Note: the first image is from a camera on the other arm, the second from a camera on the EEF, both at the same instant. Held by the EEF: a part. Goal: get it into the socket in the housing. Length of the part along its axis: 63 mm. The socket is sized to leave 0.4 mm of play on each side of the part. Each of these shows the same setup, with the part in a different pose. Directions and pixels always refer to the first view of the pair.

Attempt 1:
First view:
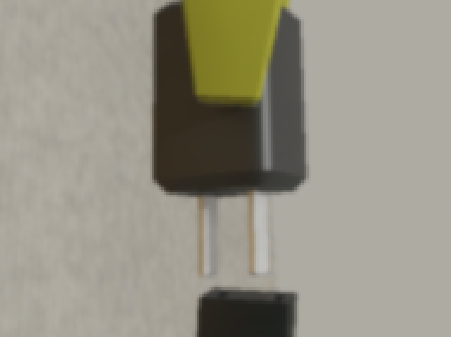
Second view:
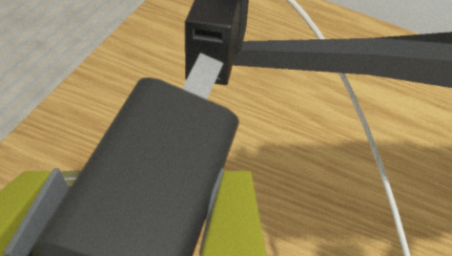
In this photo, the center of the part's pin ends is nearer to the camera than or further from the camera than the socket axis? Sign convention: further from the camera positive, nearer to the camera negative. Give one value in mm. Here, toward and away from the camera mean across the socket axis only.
1
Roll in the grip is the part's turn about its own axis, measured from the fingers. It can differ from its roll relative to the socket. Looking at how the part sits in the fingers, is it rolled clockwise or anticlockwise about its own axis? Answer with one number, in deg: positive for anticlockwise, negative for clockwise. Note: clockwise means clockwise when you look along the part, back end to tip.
-26
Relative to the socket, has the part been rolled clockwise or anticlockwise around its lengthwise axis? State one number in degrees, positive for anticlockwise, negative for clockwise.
-17
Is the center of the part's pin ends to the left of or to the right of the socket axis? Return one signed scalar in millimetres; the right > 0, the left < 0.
-4
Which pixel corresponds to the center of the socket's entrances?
(249, 294)
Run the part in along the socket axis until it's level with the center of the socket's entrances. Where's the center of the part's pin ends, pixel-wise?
(232, 293)
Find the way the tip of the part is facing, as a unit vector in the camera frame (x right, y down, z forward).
[0.04, 0.98, -0.17]

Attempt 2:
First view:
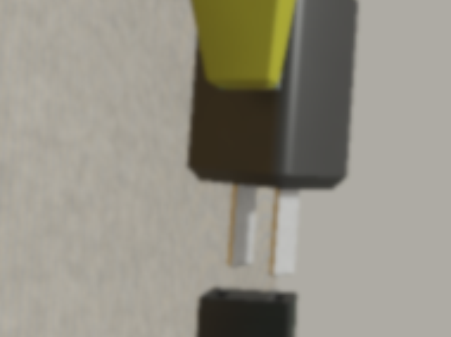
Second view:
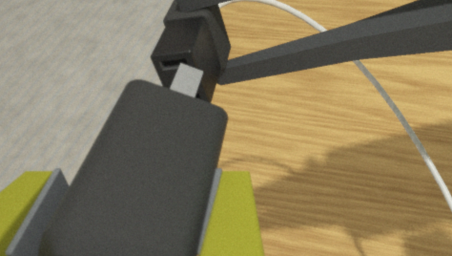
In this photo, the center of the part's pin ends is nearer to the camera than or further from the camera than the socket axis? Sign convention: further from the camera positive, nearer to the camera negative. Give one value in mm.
-4
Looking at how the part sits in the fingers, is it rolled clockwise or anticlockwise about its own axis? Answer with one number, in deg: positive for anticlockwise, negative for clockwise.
-25
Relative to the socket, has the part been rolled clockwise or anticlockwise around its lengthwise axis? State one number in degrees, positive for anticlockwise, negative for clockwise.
-34
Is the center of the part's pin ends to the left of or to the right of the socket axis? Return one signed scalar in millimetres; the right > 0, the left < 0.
2
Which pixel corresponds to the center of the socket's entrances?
(249, 294)
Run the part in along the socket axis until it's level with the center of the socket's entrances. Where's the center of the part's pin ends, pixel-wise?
(258, 298)
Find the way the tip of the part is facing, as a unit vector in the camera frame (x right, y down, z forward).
[-0.07, 1.00, -0.03]

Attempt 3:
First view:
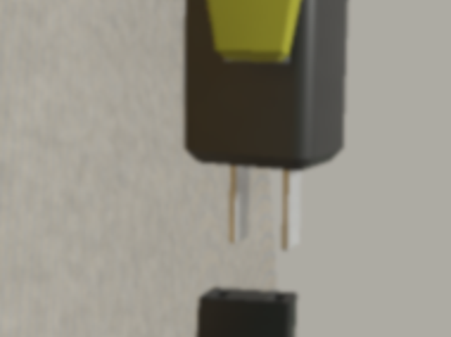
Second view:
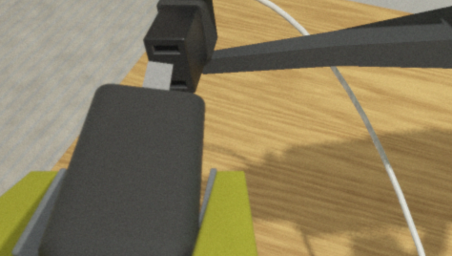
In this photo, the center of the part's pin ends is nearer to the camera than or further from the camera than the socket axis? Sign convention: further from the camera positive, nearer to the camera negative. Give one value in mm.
-1
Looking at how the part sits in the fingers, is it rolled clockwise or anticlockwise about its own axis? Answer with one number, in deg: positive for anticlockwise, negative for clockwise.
-16
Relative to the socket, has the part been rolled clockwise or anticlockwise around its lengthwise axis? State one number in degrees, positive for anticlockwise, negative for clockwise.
-16
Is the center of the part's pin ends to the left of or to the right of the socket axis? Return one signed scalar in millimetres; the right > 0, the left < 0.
3
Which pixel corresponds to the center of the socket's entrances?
(249, 294)
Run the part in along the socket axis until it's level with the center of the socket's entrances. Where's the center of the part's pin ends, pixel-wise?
(261, 295)
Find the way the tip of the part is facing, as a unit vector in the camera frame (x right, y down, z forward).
[-0.03, 0.99, 0.11]

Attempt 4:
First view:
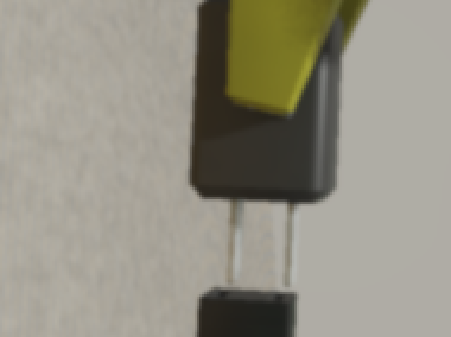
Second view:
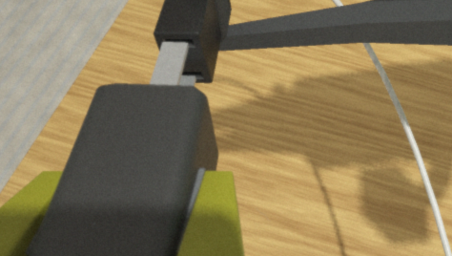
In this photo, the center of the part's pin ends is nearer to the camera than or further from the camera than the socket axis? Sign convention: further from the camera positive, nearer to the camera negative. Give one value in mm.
0
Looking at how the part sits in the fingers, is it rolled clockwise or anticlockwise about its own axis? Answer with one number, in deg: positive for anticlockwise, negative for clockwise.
-3
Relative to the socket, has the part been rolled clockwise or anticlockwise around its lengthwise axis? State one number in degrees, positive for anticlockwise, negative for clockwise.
-3
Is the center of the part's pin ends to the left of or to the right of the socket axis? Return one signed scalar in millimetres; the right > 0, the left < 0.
3
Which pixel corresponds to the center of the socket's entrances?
(249, 294)
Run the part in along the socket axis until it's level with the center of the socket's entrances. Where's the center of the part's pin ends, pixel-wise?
(260, 295)
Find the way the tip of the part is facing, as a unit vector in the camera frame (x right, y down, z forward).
[-0.04, 1.00, -0.04]

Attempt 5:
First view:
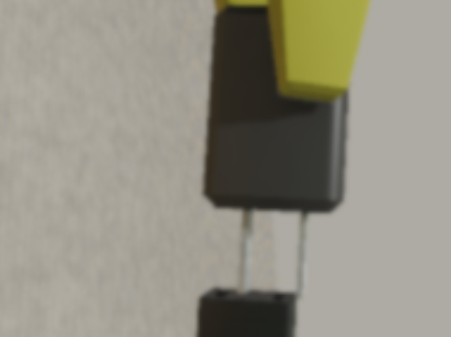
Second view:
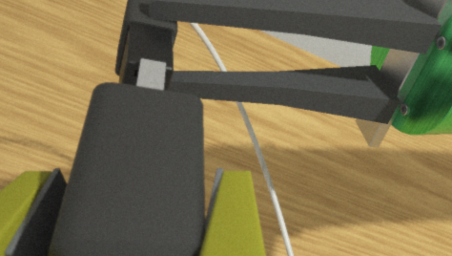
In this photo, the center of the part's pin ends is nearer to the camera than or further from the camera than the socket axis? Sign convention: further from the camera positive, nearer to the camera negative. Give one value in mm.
-1
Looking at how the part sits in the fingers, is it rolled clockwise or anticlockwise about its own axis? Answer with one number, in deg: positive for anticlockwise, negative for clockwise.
-21
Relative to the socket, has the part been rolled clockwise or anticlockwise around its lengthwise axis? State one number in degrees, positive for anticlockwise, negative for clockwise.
2
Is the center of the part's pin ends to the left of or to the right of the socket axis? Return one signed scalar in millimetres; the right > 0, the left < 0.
5
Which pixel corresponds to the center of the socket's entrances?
(249, 294)
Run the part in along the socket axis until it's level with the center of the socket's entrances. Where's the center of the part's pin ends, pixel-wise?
(271, 296)
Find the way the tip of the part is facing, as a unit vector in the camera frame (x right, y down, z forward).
[-0.05, 0.99, -0.09]

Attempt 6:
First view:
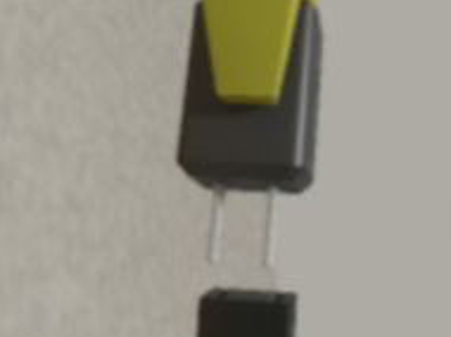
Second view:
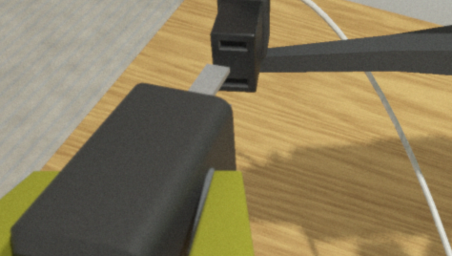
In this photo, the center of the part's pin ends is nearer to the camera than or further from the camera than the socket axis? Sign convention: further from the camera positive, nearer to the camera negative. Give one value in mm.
4
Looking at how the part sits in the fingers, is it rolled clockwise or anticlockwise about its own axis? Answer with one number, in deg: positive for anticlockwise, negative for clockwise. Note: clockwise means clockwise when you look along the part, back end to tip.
-4
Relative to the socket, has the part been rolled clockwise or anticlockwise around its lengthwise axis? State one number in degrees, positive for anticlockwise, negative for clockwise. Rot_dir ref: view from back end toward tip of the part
0
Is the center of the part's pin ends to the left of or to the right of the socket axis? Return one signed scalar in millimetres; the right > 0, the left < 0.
-3
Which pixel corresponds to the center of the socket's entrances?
(249, 294)
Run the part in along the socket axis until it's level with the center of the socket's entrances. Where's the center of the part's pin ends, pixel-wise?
(238, 291)
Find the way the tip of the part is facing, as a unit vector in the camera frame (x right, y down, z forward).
[-0.06, 0.97, -0.25]
